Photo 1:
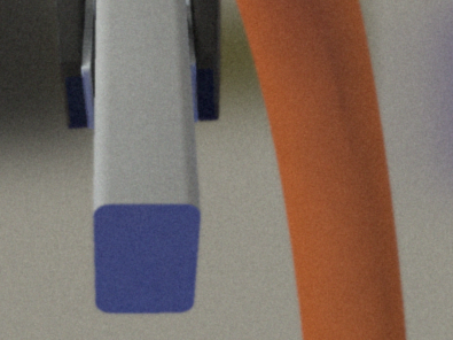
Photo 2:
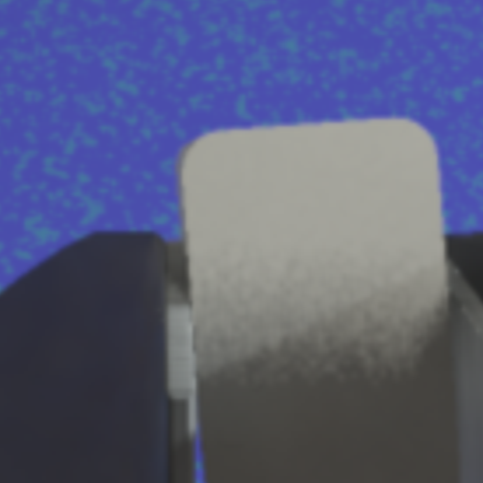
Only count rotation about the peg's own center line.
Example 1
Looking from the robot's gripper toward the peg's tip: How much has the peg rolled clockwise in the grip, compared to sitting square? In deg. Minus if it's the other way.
-4
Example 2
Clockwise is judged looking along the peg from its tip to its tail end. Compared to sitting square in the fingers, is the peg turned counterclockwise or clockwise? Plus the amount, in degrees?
Clockwise, 4 deg
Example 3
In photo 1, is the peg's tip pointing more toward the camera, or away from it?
Toward
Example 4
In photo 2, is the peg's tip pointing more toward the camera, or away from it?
Away
